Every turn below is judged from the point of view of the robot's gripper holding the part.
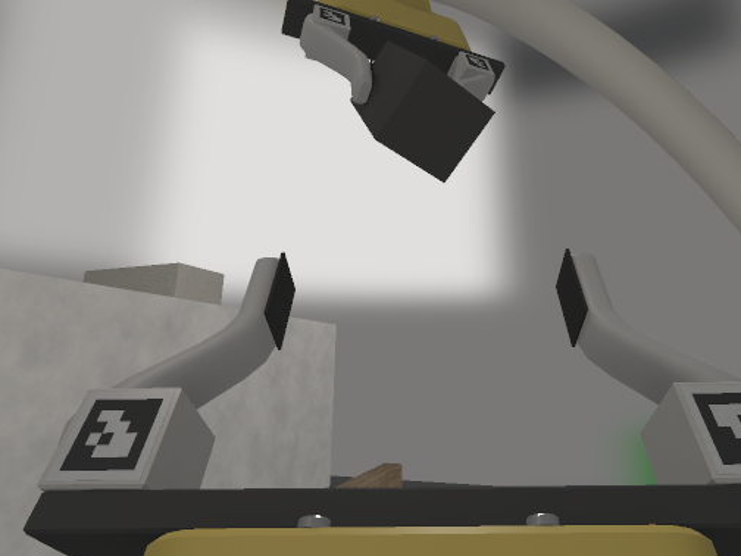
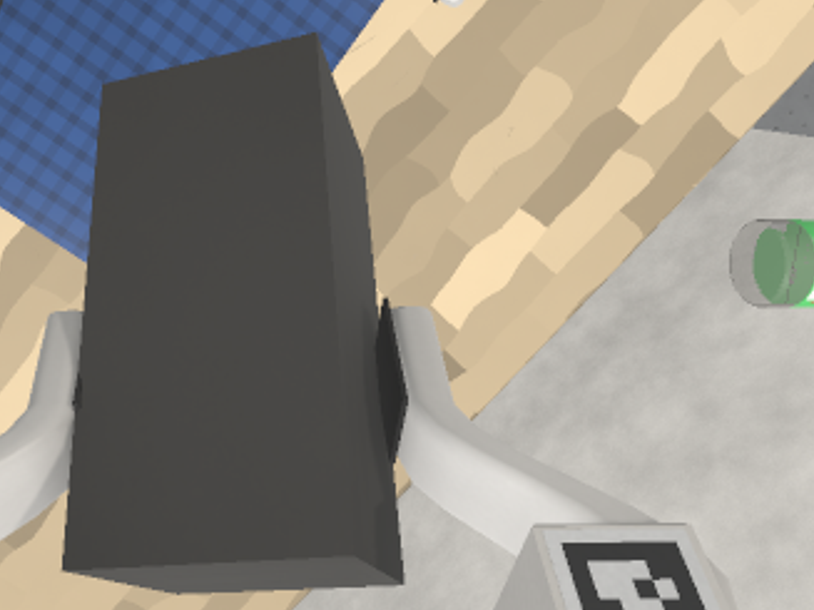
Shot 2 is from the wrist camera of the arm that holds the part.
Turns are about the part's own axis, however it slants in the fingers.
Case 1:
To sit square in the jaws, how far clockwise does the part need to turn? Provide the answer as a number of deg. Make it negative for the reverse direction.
+19
